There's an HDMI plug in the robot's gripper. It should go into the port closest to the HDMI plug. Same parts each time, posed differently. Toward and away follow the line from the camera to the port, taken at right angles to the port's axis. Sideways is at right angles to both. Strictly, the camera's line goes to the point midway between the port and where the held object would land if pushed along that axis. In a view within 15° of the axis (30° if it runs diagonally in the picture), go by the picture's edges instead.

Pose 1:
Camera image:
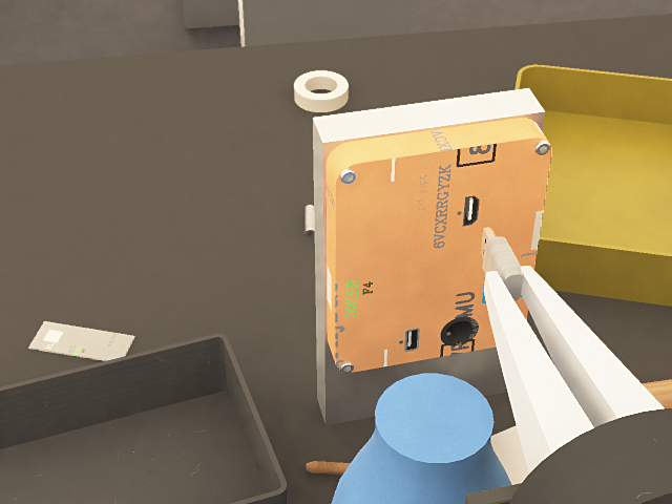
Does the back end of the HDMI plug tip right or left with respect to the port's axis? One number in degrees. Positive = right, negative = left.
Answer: 0.0

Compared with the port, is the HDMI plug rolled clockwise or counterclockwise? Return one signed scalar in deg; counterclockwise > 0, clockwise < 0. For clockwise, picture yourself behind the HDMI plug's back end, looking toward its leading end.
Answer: 0.0

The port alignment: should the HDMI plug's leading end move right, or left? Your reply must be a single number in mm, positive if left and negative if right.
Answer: 0.0

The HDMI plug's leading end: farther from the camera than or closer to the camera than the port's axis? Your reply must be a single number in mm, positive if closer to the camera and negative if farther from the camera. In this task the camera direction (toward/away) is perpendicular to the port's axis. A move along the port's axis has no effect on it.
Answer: 0.0

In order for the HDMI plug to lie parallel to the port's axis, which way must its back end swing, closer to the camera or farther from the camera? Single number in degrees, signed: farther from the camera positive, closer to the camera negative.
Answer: 0.0
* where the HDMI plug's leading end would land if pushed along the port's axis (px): (471, 210)
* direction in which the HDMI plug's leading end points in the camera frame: [-0.24, -0.63, 0.74]

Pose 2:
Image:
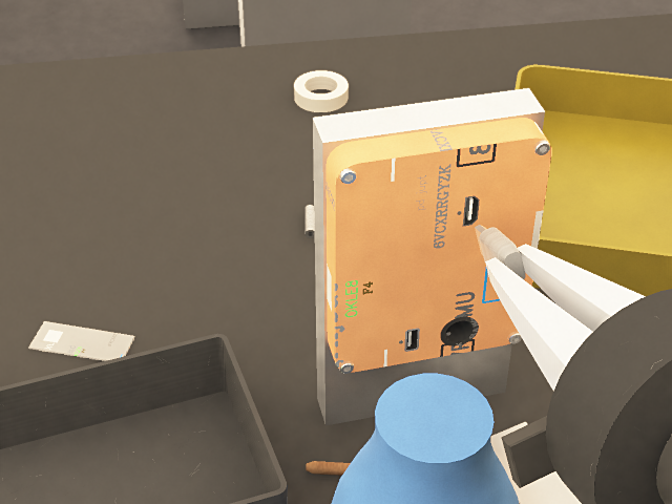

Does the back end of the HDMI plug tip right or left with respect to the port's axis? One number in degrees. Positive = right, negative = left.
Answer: 11.2

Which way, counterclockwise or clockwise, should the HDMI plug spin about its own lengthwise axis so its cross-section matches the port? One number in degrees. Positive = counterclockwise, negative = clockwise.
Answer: -12.3

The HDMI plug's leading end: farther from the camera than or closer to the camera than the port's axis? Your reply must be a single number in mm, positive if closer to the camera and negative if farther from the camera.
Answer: -7.3

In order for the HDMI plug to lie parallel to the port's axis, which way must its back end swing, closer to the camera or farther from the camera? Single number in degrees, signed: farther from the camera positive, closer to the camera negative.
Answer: 11.1
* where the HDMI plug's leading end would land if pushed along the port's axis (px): (474, 223)
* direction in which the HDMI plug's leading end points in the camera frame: [-0.32, -0.40, 0.86]

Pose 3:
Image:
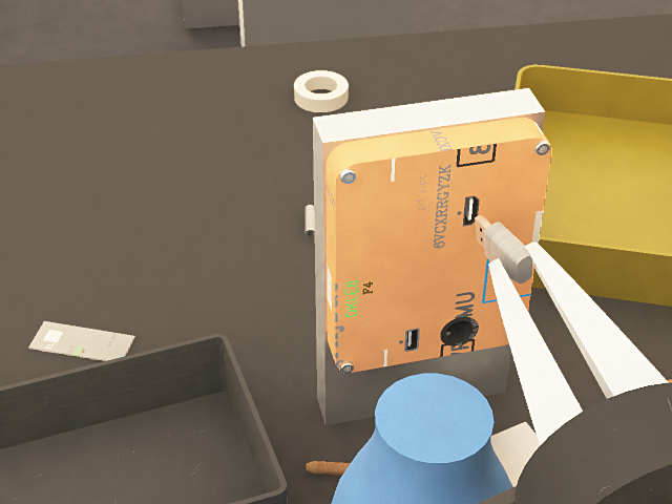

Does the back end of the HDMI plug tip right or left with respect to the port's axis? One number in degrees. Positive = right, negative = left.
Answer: 14.6

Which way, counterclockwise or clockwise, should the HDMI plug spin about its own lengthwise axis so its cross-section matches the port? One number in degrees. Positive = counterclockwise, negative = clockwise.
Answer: -10.4

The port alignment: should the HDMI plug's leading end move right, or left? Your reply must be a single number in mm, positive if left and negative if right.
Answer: 0.0

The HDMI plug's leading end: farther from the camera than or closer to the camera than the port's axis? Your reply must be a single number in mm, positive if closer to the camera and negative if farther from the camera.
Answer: 0.0

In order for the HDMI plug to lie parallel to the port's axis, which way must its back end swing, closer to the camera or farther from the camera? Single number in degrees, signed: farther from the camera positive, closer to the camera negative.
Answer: -9.2
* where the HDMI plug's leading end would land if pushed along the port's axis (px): (471, 210)
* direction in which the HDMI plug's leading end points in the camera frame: [-0.51, -0.58, 0.63]

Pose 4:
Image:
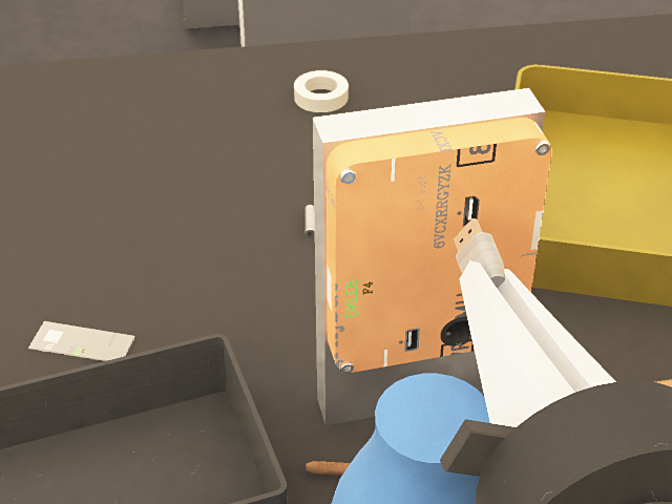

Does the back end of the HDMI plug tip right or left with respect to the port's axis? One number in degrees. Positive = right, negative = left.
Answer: -4.6

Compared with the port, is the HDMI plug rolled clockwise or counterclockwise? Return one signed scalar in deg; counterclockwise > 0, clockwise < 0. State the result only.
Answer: -29.1

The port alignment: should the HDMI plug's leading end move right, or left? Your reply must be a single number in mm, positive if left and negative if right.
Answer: -5.4

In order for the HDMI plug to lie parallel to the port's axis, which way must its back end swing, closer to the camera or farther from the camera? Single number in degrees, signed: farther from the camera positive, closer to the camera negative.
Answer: -10.5
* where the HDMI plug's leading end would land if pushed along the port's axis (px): (458, 213)
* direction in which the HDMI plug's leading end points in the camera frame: [-0.24, -0.77, 0.59]

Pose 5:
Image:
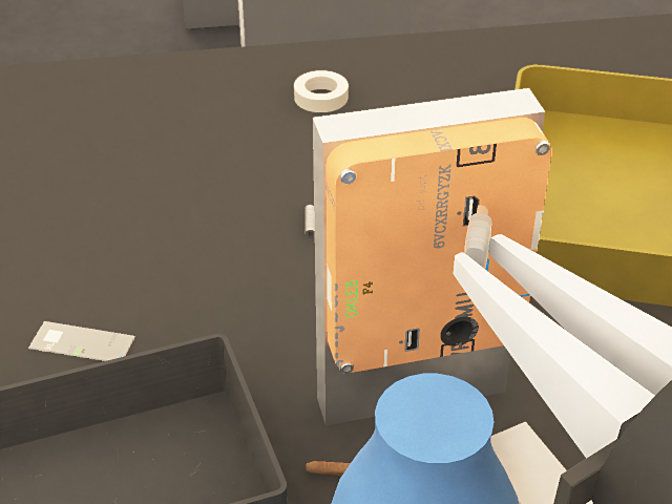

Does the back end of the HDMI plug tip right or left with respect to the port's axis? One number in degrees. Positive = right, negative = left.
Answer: -21.3

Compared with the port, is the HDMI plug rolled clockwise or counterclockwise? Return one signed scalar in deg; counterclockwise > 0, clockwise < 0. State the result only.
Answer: 0.4

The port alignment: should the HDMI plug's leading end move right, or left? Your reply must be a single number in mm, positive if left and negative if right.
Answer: 2.5

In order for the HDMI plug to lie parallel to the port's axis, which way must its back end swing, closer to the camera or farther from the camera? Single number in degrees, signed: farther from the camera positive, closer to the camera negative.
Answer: 14.8
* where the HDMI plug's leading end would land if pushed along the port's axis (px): (477, 209)
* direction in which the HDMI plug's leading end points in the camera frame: [0.21, -0.59, 0.78]

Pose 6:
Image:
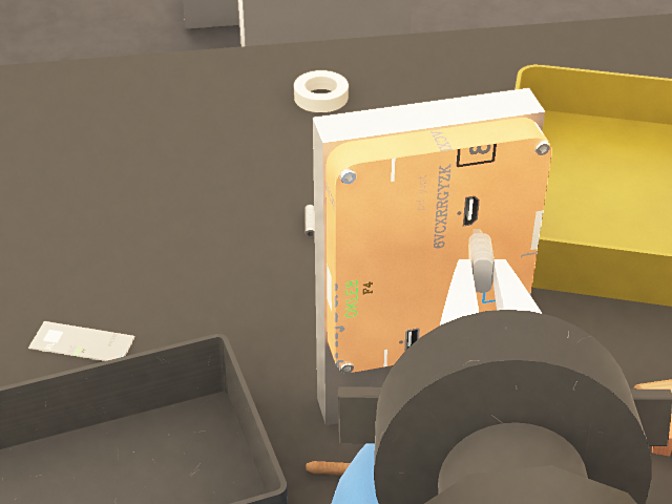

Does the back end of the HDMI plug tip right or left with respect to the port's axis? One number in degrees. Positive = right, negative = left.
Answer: -8.0

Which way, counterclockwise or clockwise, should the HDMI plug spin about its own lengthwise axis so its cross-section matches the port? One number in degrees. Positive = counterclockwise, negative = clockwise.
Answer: 0.0

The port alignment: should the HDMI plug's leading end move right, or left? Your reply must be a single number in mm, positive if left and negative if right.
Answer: -4.0

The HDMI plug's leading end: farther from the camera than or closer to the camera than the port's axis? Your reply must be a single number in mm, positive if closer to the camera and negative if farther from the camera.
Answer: -8.1

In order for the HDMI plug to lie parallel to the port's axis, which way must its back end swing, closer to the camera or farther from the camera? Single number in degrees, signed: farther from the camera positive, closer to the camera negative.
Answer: 20.9
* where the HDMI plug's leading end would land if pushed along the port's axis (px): (469, 227)
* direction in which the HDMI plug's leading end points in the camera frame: [0.05, -0.43, 0.90]

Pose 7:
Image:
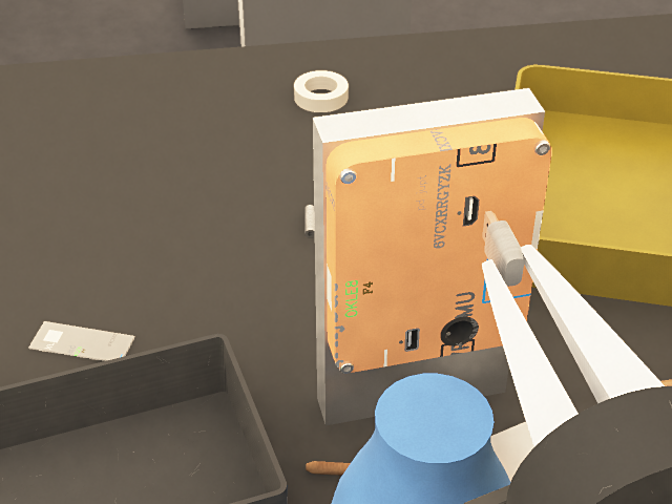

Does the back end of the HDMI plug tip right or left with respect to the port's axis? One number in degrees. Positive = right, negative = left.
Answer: -0.8

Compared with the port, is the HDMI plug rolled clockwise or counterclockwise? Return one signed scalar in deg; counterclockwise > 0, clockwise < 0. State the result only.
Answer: 0.3

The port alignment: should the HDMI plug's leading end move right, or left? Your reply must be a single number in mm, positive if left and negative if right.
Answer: 3.9

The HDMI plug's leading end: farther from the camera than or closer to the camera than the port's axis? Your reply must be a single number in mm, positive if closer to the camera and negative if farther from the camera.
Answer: 1.3

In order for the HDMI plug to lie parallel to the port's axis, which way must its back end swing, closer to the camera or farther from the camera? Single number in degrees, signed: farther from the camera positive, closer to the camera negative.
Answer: -1.6
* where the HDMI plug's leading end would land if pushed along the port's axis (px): (478, 204)
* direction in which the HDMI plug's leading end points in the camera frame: [-0.24, -0.65, 0.72]

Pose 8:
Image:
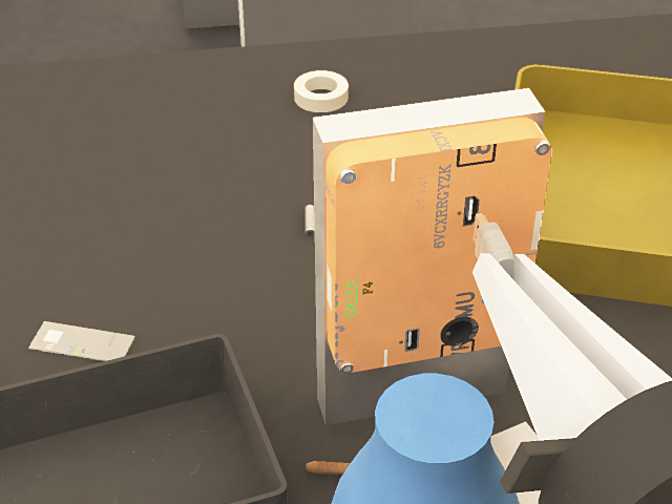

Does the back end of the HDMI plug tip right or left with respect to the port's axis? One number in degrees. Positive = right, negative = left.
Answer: -0.1

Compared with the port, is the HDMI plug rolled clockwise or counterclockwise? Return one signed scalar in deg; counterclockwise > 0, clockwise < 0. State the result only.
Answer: 0.0

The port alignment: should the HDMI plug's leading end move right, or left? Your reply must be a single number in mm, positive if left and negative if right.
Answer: 0.0

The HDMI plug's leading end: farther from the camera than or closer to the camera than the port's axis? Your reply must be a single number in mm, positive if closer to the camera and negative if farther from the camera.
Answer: 0.1

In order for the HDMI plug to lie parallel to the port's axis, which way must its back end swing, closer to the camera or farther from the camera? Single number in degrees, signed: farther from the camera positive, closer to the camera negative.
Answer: 0.0
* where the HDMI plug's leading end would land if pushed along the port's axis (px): (471, 210)
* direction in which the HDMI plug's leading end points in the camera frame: [-0.23, -0.63, 0.74]
